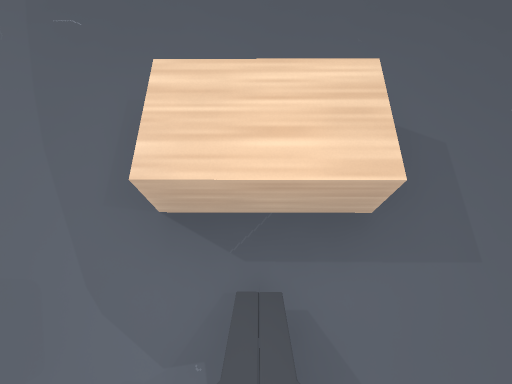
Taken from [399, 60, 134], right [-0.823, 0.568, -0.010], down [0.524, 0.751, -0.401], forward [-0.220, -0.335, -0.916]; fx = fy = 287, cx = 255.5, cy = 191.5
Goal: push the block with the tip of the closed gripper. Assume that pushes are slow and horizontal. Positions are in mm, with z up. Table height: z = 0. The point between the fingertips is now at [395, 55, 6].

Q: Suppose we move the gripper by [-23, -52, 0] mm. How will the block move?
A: It slides, and turns clockwise by about 10° (seen from above).
